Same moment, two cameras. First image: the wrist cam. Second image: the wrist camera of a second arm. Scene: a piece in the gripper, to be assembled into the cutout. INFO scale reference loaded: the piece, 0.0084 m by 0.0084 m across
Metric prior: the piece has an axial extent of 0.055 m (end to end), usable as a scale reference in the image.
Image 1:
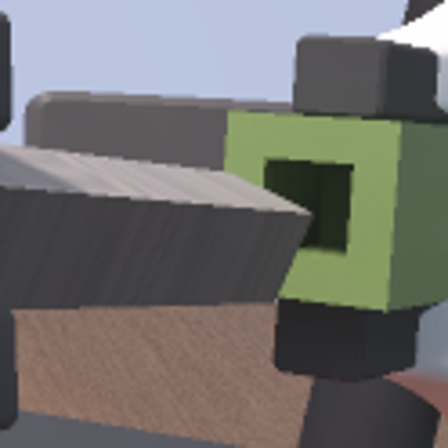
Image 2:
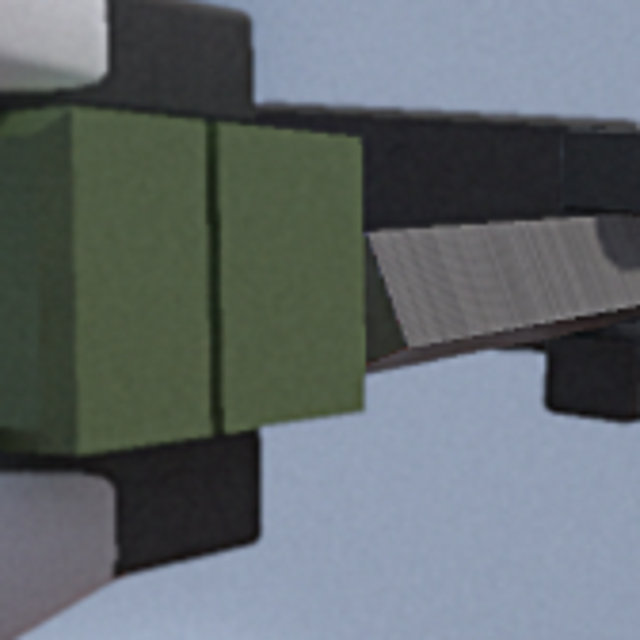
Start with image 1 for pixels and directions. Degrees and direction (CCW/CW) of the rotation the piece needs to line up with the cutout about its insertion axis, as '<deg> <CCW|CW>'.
20 CCW

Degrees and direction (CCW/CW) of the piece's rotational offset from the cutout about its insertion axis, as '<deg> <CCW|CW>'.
20 CW

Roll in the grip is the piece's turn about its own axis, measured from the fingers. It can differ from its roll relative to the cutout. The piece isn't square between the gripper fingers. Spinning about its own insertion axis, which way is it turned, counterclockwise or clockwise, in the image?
clockwise

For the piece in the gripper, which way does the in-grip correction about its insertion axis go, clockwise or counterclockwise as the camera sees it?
counterclockwise

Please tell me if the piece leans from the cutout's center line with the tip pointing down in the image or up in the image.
Down
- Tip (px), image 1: (253,237)
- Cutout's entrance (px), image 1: (305,207)
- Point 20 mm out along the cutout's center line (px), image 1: (210,209)
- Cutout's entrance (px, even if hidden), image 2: (248,277)
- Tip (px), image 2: (337,310)
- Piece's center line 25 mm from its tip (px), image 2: (492,289)
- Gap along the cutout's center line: 11.6 mm
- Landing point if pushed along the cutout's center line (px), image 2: (245,315)
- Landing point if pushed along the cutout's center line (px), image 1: (306,234)
